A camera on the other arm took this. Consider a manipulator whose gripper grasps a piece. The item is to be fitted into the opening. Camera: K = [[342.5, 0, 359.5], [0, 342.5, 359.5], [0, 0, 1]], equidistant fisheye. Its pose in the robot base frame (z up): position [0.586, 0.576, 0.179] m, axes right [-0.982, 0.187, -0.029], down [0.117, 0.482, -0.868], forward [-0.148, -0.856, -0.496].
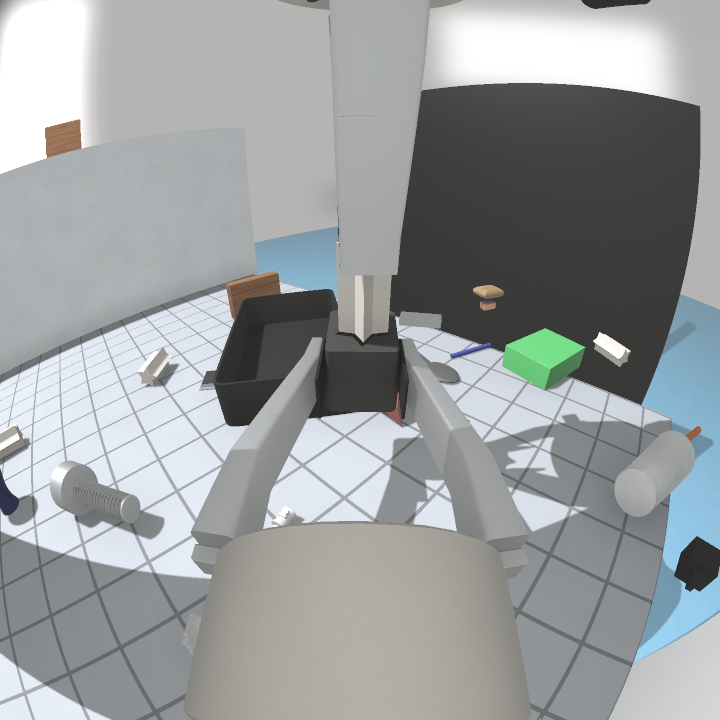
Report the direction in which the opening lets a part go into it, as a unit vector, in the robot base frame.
[0.00, -0.18, -0.98]
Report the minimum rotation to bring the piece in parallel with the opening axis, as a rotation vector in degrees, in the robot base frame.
[0, 0, 0]
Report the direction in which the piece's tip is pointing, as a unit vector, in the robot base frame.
[0.00, -0.18, -0.98]
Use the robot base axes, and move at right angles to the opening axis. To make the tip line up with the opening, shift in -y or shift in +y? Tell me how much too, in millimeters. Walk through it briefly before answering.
Move right ≈ -0.5 mm, along [-0.98, 0.20, -0.04]
Move away from the camera ≈ -0.5 mm, along [-0.20, -0.96, 0.17]
y: -0.5 × 0.2 + -0.5 × -0.96 = 0.4 mm
=> 0.4 mm +y
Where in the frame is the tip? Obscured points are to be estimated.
(363, 327)
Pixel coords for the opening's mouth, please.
(362, 329)
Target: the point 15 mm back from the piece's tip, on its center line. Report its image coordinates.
(363, 301)
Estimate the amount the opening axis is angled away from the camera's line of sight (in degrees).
55
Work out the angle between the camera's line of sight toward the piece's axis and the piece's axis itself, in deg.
56
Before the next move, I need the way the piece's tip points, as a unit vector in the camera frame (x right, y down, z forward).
[0.00, 0.77, 0.64]
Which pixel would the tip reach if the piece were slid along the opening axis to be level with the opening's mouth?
(363, 328)
